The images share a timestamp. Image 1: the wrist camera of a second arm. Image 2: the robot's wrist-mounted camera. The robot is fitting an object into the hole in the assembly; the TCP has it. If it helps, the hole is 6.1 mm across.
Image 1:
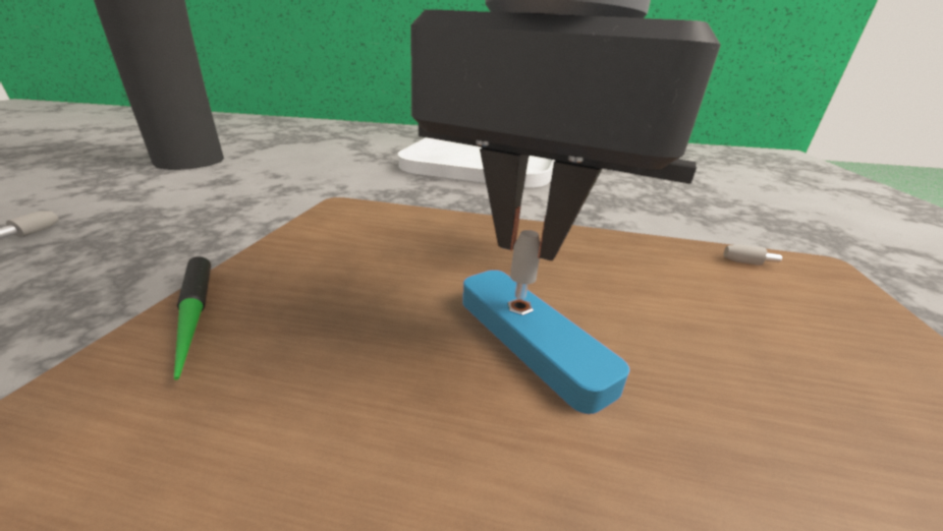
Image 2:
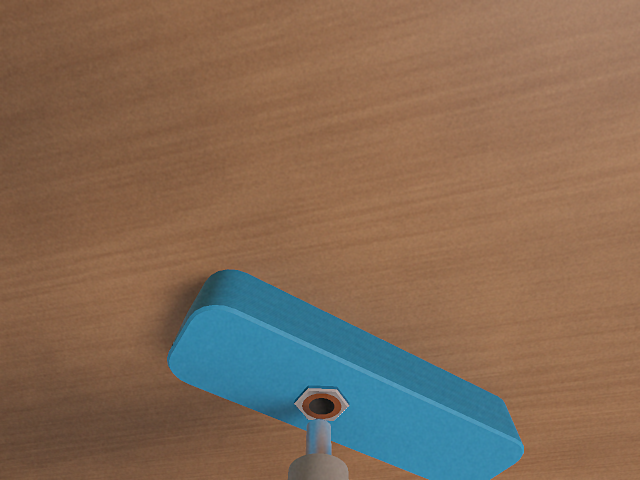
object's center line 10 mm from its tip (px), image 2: (318, 467)
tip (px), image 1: (519, 297)
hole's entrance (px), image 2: (321, 406)
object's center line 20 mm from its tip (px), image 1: (525, 260)
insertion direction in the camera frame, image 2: [0.02, -0.51, 0.86]
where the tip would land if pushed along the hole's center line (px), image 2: (319, 406)
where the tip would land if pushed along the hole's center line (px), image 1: (518, 305)
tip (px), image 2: (318, 424)
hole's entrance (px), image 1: (520, 305)
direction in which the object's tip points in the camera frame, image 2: [0.01, -0.48, 0.88]
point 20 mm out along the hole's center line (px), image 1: (524, 269)
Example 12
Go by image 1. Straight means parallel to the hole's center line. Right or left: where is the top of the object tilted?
right
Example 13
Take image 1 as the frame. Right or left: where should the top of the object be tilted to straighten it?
left
